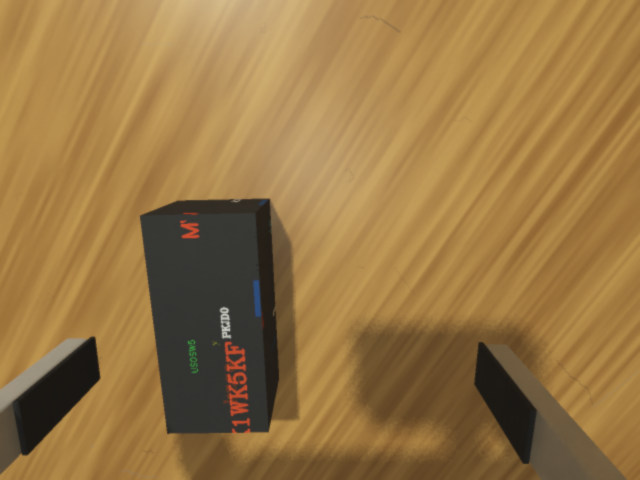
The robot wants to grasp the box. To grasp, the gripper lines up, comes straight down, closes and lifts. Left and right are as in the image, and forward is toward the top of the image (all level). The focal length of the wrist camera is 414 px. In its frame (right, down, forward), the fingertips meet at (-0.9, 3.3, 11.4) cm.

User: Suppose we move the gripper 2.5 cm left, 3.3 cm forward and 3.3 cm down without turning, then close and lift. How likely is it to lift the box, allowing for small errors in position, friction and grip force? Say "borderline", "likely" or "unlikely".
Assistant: likely

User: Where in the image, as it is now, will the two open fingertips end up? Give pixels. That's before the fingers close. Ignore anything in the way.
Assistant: (64, 220) and (374, 223)

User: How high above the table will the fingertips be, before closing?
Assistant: 1.1 cm
